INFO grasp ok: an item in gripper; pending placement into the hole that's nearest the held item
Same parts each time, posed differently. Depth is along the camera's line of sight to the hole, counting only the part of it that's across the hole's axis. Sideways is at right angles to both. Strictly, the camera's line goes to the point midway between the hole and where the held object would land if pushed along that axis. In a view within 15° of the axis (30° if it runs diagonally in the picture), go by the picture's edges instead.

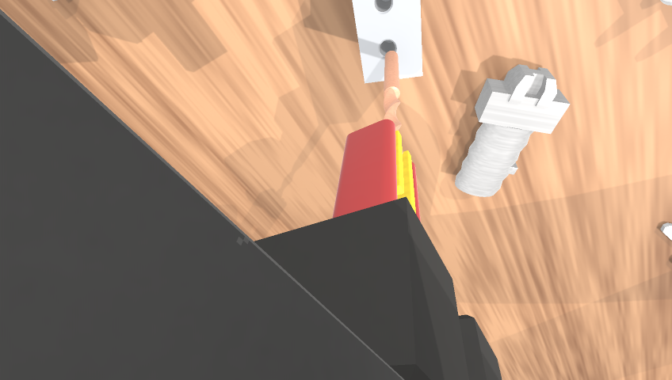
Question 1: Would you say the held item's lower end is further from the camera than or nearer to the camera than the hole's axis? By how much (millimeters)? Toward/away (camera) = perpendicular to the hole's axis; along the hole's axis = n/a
Further, 1.7 mm

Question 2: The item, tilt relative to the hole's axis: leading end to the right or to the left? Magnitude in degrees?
Left, 4 deg
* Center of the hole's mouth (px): (387, 49)
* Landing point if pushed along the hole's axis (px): (391, 54)
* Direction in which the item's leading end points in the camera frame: [0.13, -0.68, 0.72]
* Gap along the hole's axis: 1.8 mm

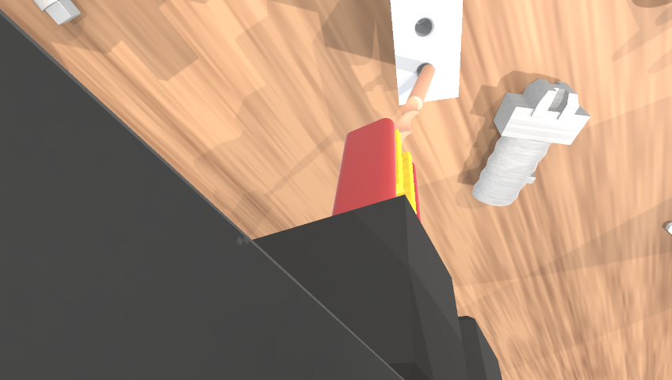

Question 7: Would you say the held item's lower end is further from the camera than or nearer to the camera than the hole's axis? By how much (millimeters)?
Nearer, 0.3 mm

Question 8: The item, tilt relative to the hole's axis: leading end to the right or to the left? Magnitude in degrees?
Right, 12 deg
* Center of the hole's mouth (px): (424, 72)
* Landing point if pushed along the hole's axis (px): (428, 70)
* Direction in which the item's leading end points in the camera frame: [0.36, -0.60, 0.71]
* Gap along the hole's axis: 0.6 mm

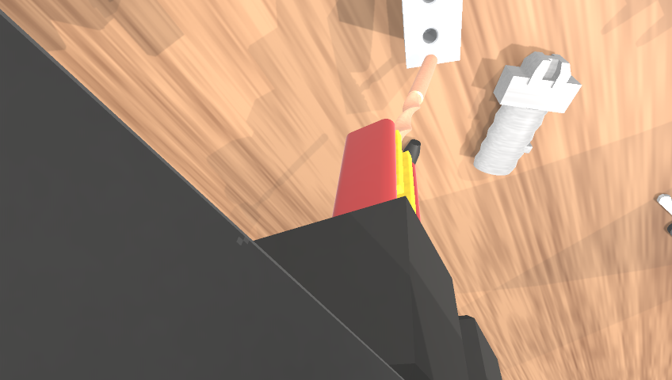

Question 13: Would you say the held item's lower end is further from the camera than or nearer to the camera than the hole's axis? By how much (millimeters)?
Further, 0.2 mm

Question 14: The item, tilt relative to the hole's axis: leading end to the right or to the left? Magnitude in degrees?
Right, 13 deg
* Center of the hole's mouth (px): (429, 36)
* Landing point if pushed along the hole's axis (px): (425, 38)
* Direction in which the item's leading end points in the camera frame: [0.36, -0.65, 0.67]
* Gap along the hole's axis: 23.5 mm

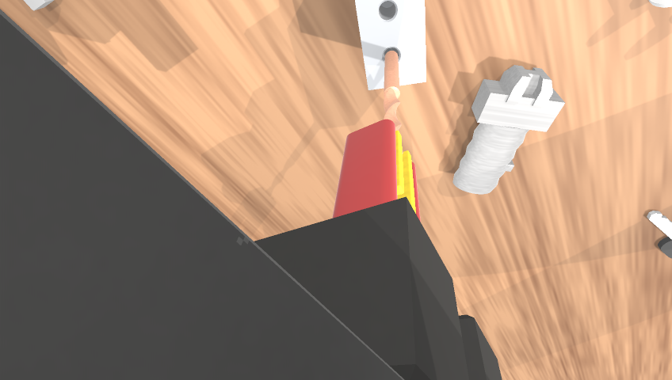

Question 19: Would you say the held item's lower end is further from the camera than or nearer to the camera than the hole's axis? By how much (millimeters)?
0.0 mm

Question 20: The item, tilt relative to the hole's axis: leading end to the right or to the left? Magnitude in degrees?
0 deg
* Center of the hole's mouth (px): (391, 56)
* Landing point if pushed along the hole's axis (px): (391, 56)
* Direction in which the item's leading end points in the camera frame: [0.13, -0.68, 0.72]
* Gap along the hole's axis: 0.4 mm

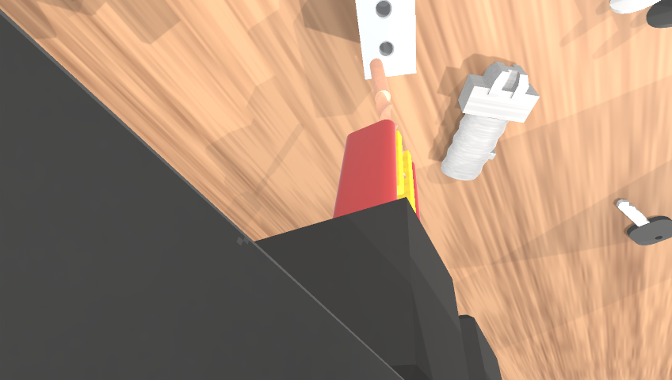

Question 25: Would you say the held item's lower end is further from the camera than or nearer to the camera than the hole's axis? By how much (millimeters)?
Nearer, 1.1 mm

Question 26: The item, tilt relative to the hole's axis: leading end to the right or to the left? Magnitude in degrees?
Left, 6 deg
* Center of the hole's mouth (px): (385, 49)
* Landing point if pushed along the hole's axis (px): (377, 46)
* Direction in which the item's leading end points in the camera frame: [0.04, -0.65, 0.76]
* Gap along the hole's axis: 17.6 mm

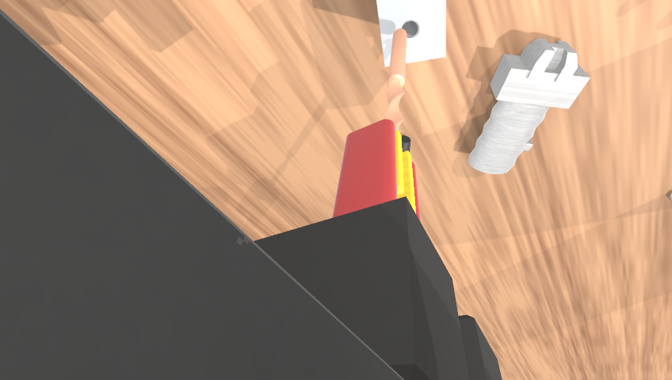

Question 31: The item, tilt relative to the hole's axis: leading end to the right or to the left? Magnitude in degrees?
Right, 2 deg
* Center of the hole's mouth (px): (409, 30)
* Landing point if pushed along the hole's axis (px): (399, 30)
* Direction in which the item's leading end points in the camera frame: [0.17, -0.76, 0.62]
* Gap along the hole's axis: 3.9 mm

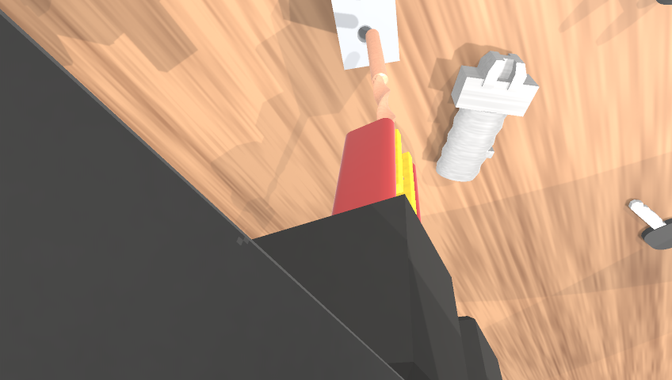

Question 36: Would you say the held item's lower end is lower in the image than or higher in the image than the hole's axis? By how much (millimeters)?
Higher, 2.4 mm

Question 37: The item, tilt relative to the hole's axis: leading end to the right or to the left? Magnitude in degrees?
Left, 7 deg
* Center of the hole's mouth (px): (364, 34)
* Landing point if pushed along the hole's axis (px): (373, 27)
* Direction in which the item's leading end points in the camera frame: [0.01, -0.76, 0.65]
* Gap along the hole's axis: 8.8 mm

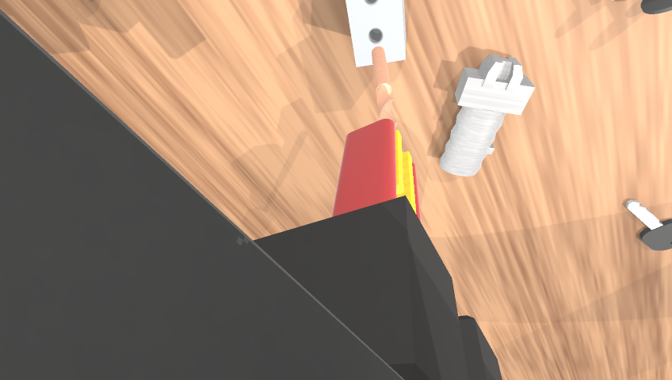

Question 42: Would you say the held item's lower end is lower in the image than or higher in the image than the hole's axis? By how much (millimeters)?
Higher, 1.3 mm

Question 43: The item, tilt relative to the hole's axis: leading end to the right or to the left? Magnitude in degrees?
Left, 8 deg
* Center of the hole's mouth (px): (374, 36)
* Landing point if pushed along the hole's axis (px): (382, 33)
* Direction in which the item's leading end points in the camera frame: [0.05, -0.70, 0.72]

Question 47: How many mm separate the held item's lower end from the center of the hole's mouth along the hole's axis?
Unclear when looking along the axis: roughly 20 to 35 mm. A look from the side would help.
